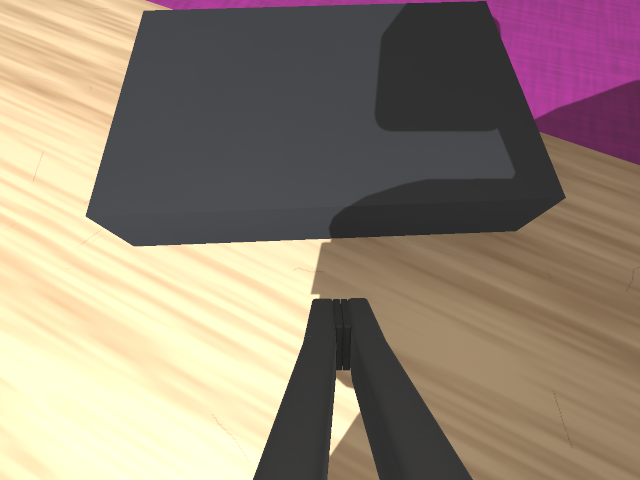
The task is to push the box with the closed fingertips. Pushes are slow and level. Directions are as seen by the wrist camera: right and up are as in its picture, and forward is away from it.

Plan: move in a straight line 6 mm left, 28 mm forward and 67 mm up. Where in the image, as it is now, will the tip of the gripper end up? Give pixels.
[320, 142]

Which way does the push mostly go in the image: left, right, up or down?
up

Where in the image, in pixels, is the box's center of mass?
[321, 115]

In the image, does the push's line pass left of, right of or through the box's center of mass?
Through it

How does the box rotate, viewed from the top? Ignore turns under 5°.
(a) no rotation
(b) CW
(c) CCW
a
